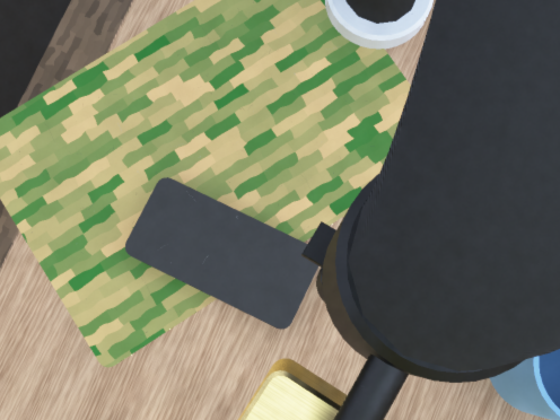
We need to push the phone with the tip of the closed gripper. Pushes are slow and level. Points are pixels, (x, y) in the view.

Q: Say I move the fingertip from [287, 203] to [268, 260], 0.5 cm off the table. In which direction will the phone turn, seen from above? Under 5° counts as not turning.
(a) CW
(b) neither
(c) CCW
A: a
